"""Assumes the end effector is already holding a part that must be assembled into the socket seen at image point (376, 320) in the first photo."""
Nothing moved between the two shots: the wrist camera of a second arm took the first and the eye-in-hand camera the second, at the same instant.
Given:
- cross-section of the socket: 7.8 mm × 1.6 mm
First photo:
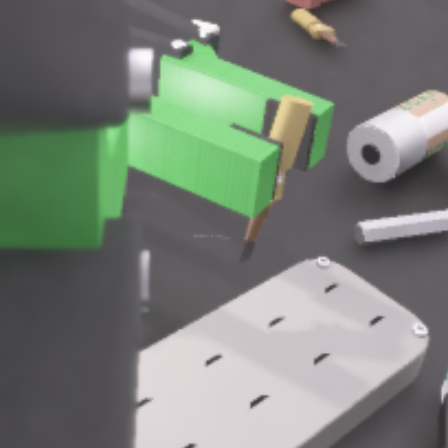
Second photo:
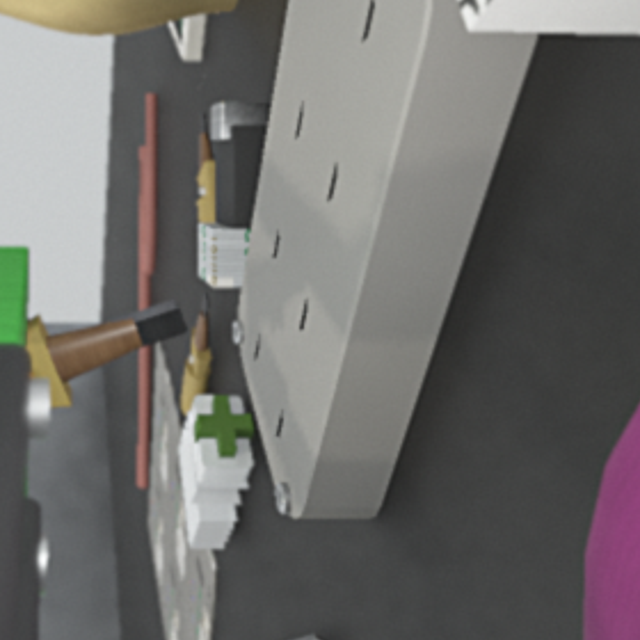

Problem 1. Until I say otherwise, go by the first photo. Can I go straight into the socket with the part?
Not yet. Swing the part's back end 7 deg to the left and 20 deg nearer to the camera, pivoting on its tip. Turn it 14 deg clockwise, as seen from its back end. Shift the part 41.5 mm to the right and 13.5 mm further from the camera. Then push it straight in.
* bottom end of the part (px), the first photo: (243, 261)
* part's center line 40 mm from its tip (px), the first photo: (287, 131)
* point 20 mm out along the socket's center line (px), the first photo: (390, 270)
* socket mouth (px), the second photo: (257, 348)
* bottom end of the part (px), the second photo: (183, 316)
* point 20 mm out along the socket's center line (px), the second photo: (157, 347)
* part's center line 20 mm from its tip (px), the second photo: (54, 359)
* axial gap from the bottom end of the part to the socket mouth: 21.7 mm
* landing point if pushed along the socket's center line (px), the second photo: (330, 318)
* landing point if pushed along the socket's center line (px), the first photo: (235, 315)
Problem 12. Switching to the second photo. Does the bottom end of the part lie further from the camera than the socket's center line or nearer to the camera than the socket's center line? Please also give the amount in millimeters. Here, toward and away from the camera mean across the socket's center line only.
nearer, 43.3 mm
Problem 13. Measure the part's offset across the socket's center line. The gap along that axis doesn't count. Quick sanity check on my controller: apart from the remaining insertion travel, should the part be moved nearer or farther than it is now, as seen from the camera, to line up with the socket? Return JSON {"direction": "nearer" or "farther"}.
{"direction": "farther"}
